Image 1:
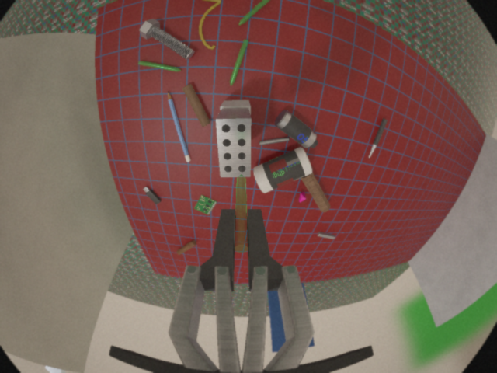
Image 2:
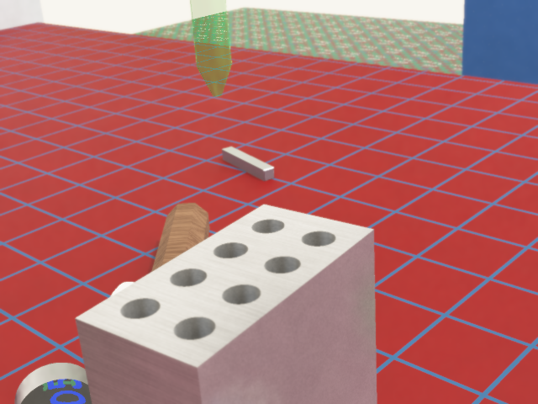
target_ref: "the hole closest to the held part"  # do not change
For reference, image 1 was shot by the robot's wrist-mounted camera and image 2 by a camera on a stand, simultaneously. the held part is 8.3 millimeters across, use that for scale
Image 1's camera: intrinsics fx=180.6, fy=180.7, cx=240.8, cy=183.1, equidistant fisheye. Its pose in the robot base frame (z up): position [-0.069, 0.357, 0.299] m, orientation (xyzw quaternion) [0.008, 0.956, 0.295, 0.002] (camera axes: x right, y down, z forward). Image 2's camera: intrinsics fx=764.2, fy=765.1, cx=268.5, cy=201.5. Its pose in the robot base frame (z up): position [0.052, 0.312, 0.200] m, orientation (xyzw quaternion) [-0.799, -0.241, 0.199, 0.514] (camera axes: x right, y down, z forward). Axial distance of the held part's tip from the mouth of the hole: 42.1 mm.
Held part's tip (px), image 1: (241, 175)
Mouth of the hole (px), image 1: (241, 156)
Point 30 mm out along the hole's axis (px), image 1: (242, 168)
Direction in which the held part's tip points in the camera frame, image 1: [0.00, -0.56, 0.83]
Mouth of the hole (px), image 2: (230, 250)
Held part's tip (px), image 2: (217, 95)
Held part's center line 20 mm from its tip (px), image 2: (209, 11)
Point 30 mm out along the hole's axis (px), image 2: (219, 142)
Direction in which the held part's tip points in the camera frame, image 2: [0.07, 0.92, 0.39]
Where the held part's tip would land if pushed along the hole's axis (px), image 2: (232, 250)
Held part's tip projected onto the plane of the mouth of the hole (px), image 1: (241, 156)
